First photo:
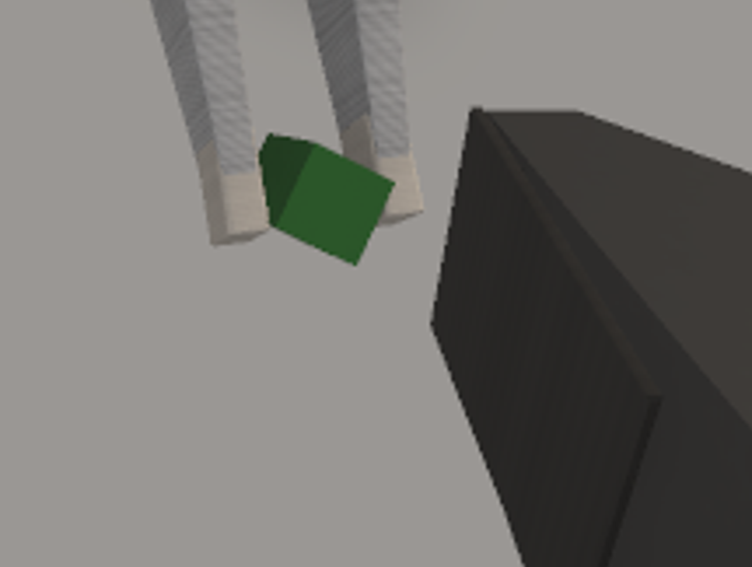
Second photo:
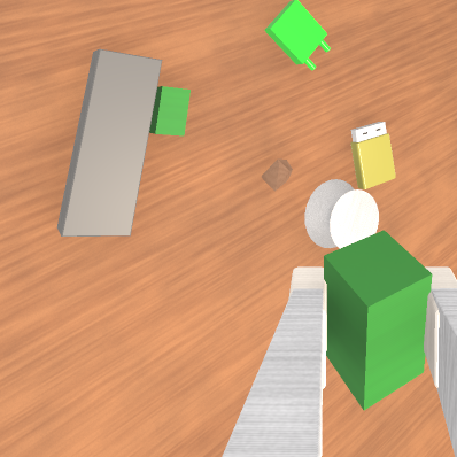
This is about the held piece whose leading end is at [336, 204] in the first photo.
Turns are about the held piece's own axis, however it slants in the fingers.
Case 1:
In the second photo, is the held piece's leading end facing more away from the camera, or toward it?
Away

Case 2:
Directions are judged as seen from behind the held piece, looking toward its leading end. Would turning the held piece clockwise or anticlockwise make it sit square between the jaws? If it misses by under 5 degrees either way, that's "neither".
Clockwise

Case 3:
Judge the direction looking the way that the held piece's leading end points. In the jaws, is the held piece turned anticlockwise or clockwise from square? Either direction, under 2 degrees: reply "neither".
Anticlockwise
